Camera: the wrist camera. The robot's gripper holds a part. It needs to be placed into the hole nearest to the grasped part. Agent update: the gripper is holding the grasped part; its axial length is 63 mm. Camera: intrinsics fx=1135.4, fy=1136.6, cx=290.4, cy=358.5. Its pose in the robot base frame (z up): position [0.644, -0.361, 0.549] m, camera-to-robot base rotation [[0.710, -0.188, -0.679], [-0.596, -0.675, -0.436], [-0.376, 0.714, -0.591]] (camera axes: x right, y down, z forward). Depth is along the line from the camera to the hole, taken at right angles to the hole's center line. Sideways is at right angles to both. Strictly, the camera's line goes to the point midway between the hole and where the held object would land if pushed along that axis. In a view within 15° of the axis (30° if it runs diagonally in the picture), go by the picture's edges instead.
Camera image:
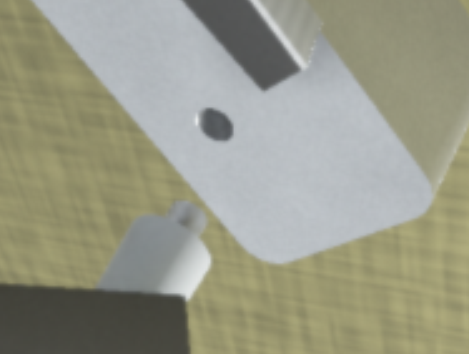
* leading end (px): (189, 213)
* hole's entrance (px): (214, 125)
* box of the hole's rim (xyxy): [197, 108, 232, 141]
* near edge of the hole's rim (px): (222, 113)
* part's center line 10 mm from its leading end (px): (155, 271)
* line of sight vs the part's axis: 57°
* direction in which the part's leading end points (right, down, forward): [0.39, -0.78, 0.49]
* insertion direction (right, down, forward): [0.38, -0.71, 0.59]
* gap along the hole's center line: 19.1 mm
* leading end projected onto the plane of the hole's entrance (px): (248, 126)
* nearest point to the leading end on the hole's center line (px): (154, 211)
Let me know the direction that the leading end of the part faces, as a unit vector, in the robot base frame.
[0.09, 0.08, -0.99]
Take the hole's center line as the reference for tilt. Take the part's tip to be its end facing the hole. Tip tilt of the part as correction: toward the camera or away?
As correction, the tip should be tilted 7° away from the camera.
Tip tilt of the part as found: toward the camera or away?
As found, the tip is tilted 7° toward the camera.
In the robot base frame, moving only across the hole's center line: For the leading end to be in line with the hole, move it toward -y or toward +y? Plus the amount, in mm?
2.3 mm +y
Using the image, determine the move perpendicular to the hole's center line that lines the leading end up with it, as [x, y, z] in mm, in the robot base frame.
[-4.8, 2.3, 0.0]
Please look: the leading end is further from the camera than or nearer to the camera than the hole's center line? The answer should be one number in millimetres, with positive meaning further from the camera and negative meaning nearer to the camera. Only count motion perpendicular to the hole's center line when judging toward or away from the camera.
-3.7
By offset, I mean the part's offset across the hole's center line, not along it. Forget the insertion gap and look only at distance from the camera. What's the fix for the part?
Move it away from the camera.
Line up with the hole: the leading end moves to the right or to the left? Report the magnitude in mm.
3.9 mm left
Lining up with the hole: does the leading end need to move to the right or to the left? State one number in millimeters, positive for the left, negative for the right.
3.9
